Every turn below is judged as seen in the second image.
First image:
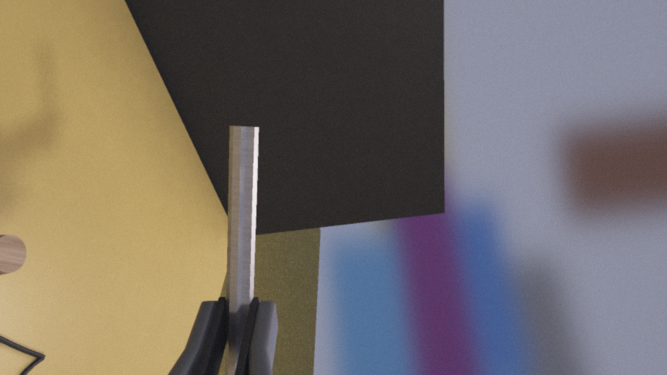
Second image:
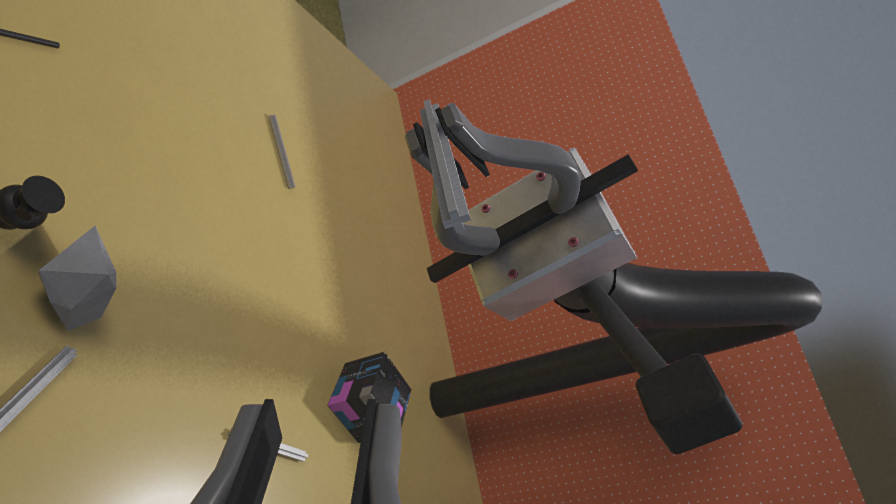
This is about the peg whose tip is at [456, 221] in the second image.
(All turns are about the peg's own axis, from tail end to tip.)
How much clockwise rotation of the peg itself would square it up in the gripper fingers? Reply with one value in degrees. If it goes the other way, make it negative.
-16
